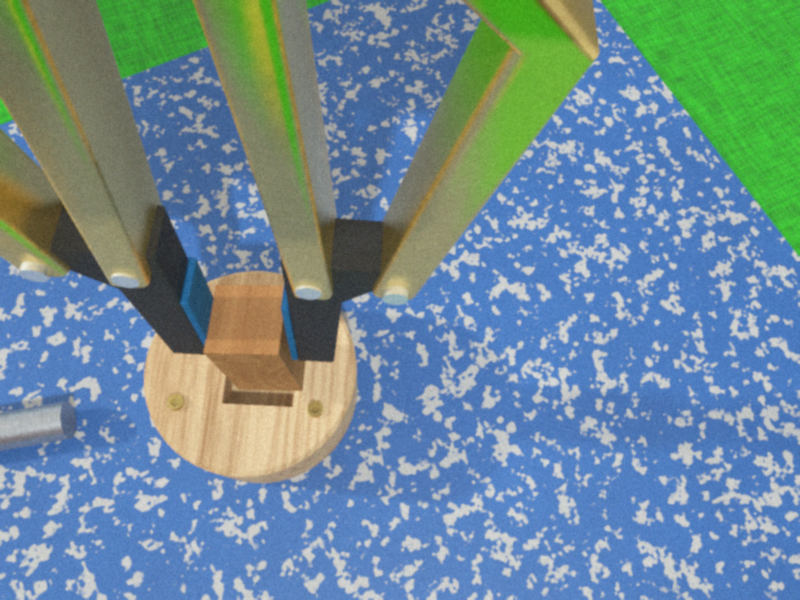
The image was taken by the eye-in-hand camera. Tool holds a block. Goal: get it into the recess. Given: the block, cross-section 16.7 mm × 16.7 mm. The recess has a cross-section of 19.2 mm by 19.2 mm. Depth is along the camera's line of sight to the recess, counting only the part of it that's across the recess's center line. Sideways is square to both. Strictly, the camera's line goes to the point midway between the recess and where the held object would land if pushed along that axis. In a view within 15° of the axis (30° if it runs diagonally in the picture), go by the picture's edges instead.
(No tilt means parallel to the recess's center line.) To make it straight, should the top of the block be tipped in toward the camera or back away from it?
It should be tipped 8 degrees in toward the camera.
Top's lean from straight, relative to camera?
8° away from the camera.
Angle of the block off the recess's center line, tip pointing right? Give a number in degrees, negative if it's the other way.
+2
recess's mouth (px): x=261, y=370
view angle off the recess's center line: 16°
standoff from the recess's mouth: 9.2 mm
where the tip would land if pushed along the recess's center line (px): x=278, y=367
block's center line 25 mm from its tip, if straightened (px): x=260, y=333
